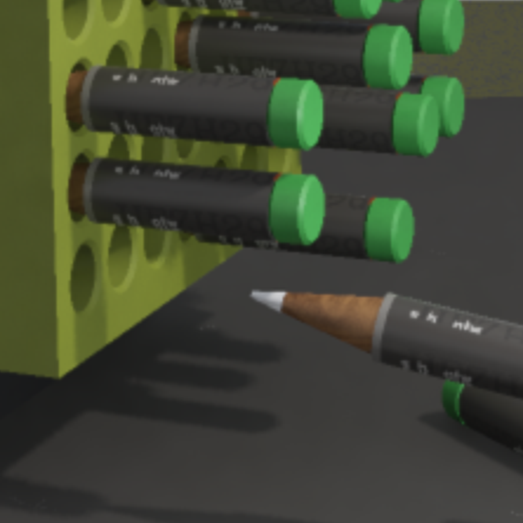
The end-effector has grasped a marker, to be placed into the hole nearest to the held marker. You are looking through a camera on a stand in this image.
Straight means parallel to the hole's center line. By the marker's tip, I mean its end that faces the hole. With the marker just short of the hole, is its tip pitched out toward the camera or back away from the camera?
Out toward the camera

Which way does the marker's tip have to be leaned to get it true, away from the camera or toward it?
Away

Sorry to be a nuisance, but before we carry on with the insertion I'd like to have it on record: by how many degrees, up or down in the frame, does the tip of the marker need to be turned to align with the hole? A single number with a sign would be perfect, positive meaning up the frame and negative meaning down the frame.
-8°
